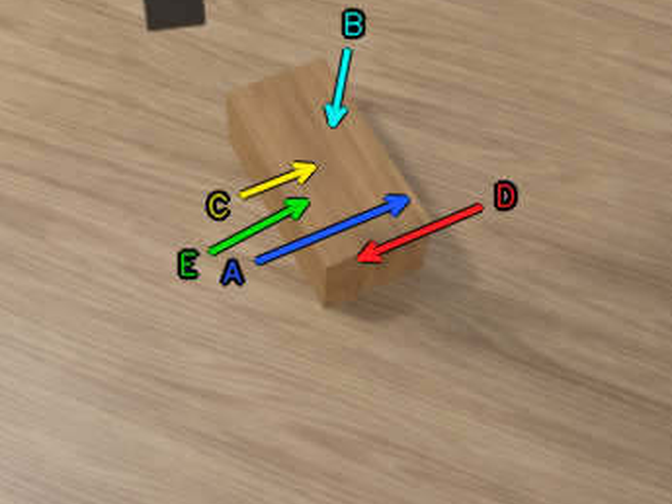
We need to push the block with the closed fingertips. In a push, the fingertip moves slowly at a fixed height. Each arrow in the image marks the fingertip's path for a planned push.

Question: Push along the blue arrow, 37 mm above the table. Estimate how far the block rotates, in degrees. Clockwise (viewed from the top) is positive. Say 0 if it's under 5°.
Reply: -47
